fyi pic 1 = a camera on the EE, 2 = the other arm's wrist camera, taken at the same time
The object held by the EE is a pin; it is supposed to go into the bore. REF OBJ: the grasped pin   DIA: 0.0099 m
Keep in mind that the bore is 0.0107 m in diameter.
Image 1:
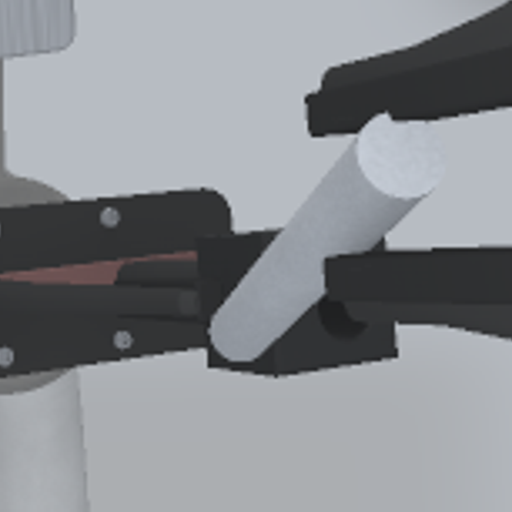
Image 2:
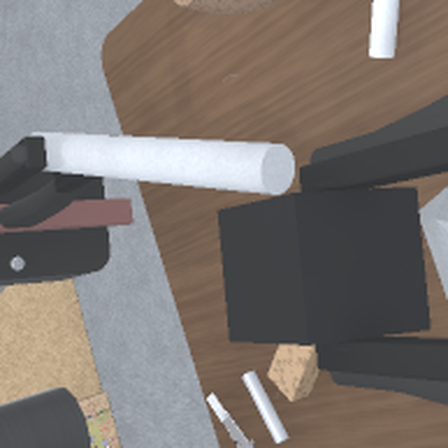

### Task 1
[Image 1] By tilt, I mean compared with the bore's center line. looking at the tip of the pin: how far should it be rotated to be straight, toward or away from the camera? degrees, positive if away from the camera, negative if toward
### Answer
-15°

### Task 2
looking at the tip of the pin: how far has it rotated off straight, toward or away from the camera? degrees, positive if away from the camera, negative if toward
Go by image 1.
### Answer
+15°

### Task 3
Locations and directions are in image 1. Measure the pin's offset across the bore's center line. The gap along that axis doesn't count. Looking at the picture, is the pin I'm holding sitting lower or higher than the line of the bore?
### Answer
lower

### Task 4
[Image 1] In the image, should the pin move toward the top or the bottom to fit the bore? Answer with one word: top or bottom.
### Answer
top

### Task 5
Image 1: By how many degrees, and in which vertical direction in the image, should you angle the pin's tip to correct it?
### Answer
15° up

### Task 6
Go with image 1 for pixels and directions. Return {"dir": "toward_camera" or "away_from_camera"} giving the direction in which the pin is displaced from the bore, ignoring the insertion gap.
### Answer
{"dir": "toward_camera"}

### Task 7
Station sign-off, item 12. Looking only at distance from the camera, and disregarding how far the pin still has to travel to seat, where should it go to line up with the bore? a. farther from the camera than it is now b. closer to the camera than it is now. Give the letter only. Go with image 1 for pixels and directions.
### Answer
a

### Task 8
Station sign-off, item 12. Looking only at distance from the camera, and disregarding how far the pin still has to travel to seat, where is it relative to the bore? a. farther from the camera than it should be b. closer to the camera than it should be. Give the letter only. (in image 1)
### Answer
b
